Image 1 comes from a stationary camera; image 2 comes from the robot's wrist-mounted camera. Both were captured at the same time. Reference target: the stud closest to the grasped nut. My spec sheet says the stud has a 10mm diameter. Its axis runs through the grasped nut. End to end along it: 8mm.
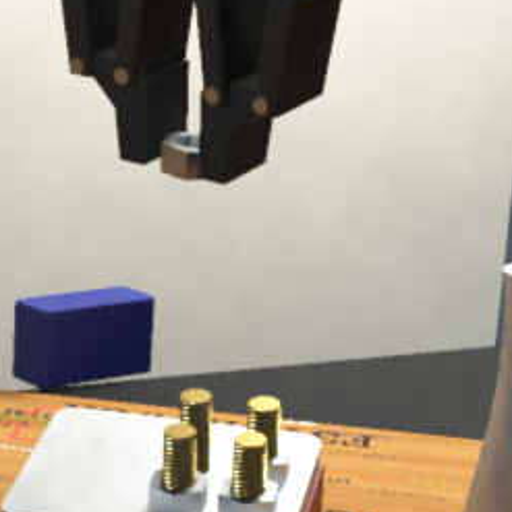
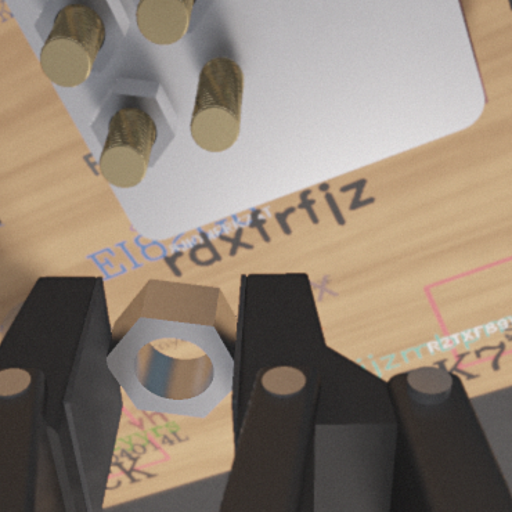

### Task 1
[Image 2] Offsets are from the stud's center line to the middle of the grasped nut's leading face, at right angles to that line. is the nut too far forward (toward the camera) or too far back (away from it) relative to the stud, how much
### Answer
too far forward, 5.1 mm
